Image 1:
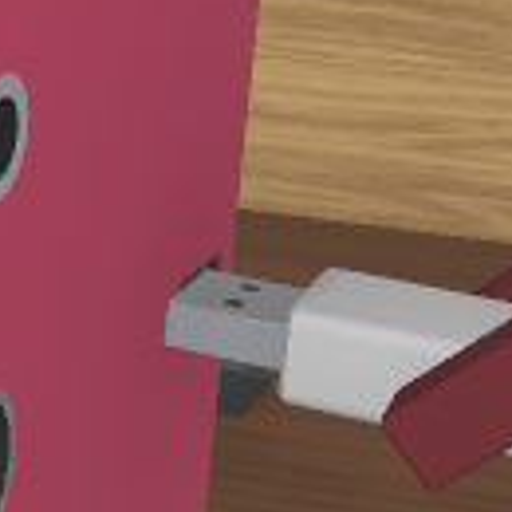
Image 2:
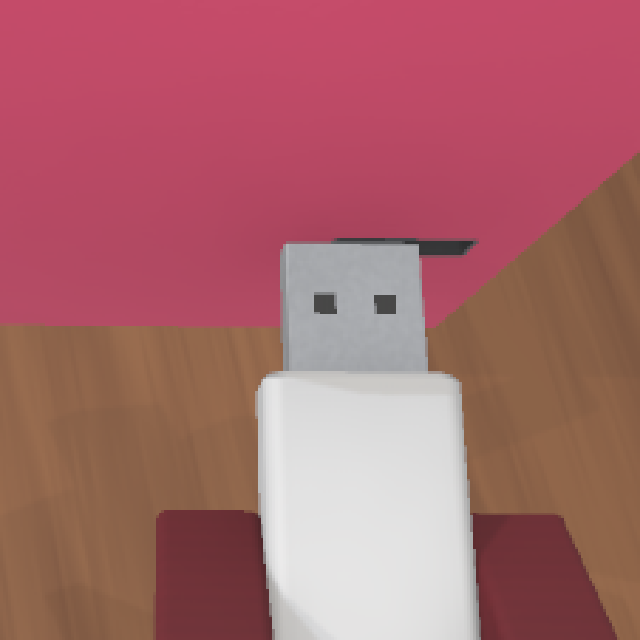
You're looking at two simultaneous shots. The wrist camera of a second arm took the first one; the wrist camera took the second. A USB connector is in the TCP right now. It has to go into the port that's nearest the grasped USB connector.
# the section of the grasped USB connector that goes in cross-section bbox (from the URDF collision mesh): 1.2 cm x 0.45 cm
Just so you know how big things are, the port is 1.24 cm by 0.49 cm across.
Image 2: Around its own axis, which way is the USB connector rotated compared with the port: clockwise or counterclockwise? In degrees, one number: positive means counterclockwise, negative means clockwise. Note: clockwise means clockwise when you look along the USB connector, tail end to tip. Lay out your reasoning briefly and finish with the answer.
Across its tip, its midline runs from (282, 247) to (413, 249)
Matched to the port, that would run from (282, 247) to (413, 249)
So it's rolled about 0°
Answer: 0
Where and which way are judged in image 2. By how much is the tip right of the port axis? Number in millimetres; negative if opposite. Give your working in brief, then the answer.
Tip at (348, 248), port at (400, 247)
Gap along the axis ≈ 0.2 mm
Pushed straight in, it lands at (347, 246)
Its miss has a component of 52.2 px left
Scale that way ≈ 11.17 px/mm
Offset = 52.2 / 11.17 = 4.7 mm
Answer: -4.7
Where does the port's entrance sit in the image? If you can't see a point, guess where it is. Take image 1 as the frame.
(198, 291)
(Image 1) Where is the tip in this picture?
(184, 305)
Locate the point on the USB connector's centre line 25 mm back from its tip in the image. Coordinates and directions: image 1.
(439, 360)
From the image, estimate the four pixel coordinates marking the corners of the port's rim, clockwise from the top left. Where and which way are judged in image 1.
(181, 285), (219, 254), (214, 297), (176, 332)
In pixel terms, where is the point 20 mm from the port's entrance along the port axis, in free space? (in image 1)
(394, 333)
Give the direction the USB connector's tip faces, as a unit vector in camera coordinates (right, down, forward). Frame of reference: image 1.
[-0.91, -0.15, 0.39]
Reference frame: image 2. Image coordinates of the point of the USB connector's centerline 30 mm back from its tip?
(365, 600)
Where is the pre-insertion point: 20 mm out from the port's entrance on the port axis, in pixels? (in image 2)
(415, 473)
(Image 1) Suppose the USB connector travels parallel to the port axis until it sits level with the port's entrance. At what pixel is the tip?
(183, 305)
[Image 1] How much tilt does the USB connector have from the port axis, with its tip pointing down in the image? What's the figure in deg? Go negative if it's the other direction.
0
